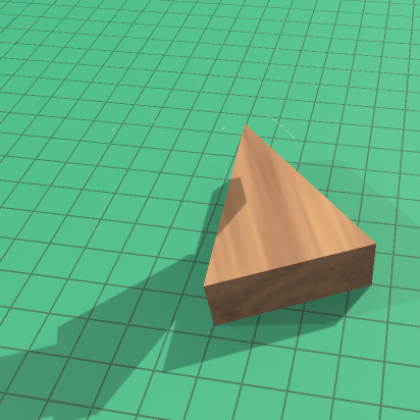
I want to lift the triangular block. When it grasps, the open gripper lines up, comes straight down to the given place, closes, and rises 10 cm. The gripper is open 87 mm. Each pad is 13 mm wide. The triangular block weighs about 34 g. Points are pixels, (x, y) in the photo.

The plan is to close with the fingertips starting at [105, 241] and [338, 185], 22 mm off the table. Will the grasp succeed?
Yes
